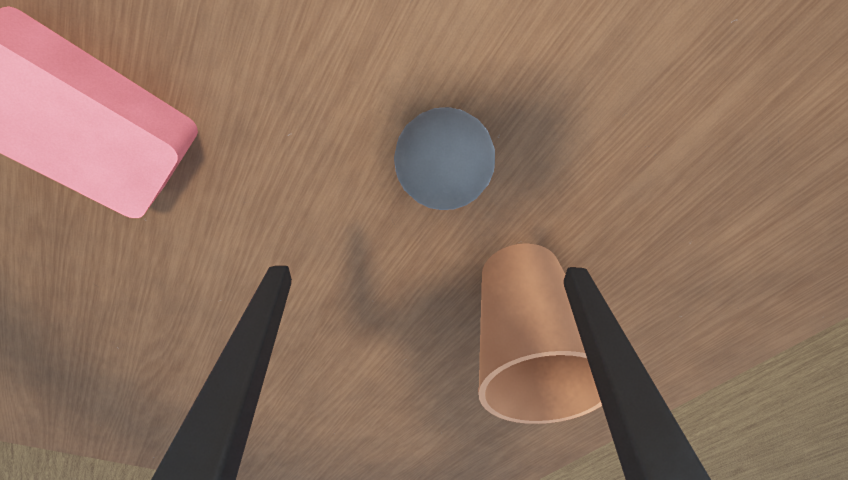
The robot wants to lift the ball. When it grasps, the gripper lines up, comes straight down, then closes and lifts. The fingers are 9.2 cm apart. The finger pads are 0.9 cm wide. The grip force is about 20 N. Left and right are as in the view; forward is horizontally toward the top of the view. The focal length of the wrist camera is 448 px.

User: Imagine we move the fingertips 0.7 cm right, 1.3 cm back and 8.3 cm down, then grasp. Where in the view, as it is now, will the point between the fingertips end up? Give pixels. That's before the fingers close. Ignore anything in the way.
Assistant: (440, 170)

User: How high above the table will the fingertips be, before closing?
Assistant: 3.0 cm

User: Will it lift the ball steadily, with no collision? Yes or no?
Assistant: Yes

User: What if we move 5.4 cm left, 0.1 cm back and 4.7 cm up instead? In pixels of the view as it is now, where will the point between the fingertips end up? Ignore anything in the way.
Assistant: (221, 409)

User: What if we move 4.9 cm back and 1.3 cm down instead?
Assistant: (427, 330)

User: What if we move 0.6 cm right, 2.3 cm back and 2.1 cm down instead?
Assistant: (441, 275)

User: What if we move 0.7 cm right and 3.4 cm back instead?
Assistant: (445, 334)
